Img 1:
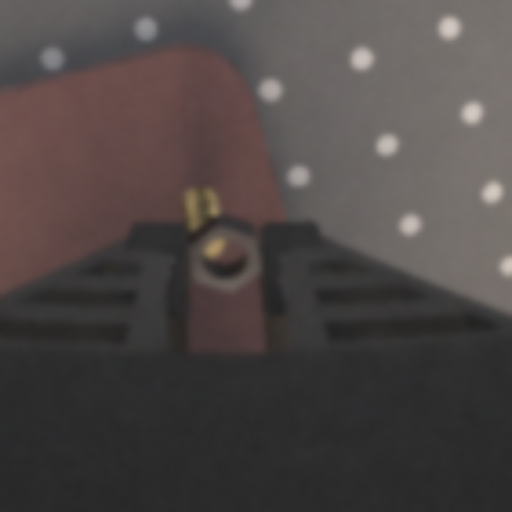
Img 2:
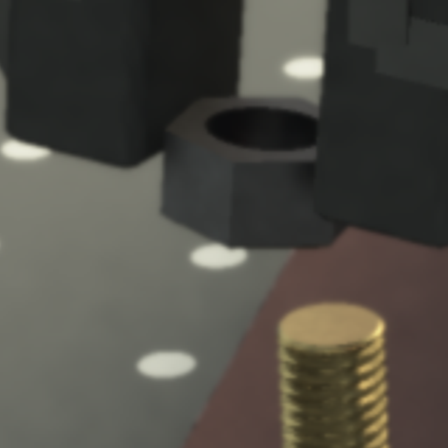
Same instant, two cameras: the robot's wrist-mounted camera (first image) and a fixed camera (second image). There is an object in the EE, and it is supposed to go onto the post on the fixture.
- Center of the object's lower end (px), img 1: (224, 243)
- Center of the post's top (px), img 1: (206, 241)
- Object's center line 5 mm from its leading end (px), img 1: (225, 259)
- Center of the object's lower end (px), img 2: (262, 217)
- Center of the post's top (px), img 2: (330, 324)
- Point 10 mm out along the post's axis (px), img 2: (323, 156)
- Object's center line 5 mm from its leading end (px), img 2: (267, 130)
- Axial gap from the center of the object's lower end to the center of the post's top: 7 mm
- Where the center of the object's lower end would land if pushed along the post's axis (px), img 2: (268, 336)
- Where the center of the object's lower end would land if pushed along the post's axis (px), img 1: (221, 225)
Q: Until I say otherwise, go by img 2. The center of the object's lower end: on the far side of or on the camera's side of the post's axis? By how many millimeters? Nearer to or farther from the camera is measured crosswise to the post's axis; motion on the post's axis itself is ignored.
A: 1 mm to the camera's side
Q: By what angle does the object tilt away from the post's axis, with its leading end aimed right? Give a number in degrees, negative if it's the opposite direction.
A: -6
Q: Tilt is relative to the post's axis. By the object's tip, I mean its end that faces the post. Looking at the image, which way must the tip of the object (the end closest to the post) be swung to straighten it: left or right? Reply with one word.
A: right
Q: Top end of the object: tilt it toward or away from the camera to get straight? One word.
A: toward
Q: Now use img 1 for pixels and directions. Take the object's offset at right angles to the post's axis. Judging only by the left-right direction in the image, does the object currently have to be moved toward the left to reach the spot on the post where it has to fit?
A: Yes
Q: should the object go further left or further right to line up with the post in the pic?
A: further left
